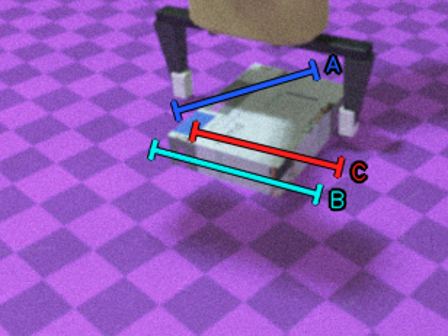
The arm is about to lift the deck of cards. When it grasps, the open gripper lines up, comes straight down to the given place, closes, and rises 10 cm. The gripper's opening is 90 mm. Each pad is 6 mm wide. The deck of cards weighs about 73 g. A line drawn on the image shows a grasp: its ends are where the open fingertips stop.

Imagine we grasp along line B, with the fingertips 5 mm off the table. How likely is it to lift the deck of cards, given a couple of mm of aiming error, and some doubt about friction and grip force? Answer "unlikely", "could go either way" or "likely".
likely
